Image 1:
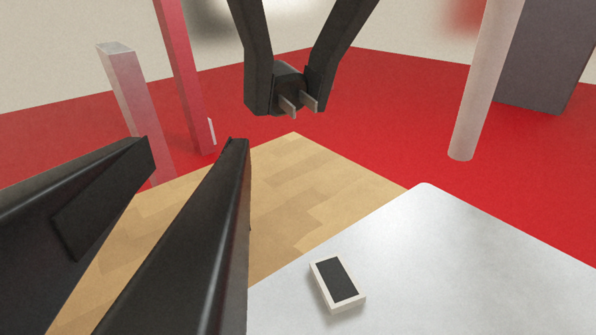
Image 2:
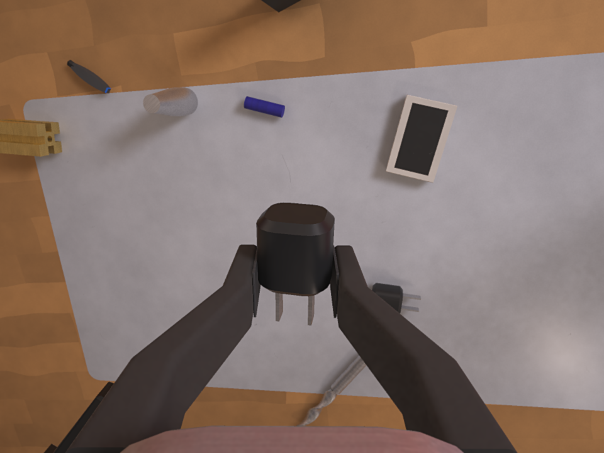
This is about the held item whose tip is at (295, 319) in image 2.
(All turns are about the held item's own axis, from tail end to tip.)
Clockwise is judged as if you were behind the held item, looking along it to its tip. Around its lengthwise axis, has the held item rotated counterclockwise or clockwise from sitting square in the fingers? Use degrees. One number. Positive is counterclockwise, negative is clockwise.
-11
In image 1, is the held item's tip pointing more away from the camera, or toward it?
toward
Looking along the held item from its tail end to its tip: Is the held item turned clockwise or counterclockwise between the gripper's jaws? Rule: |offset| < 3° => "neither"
clockwise
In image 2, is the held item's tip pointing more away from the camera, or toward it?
away
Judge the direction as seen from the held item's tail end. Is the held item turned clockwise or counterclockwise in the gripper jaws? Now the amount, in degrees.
11° clockwise
